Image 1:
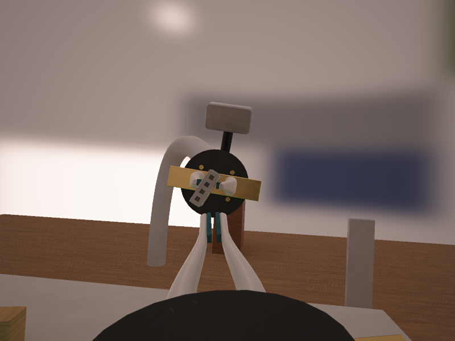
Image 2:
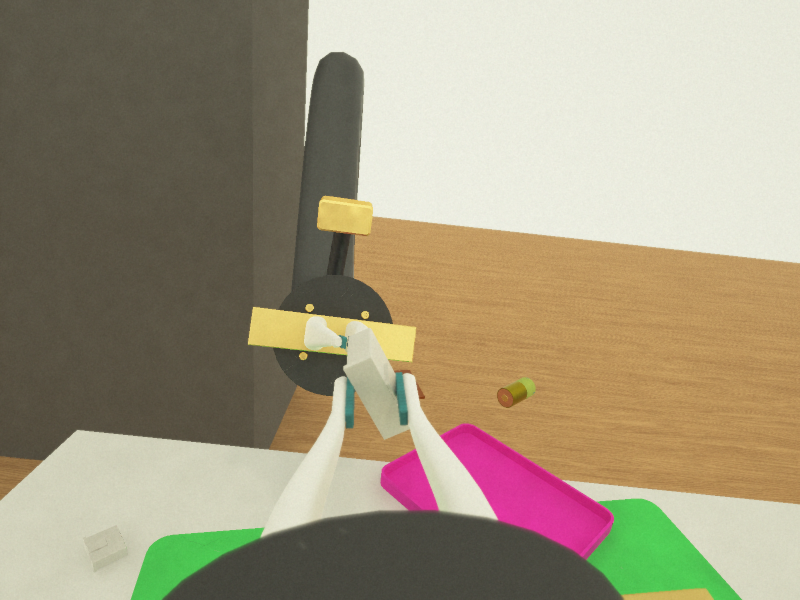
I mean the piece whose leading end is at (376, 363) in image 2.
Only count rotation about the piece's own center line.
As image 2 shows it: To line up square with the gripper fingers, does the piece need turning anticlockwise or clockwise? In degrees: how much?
clockwise, 23°

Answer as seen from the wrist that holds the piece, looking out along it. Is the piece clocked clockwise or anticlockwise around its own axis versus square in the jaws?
anticlockwise

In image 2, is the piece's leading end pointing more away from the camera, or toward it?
away

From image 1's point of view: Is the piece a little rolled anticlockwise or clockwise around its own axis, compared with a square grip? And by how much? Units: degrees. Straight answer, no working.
clockwise, 23°

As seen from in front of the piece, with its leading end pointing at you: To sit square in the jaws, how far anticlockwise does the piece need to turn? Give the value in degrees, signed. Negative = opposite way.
+23
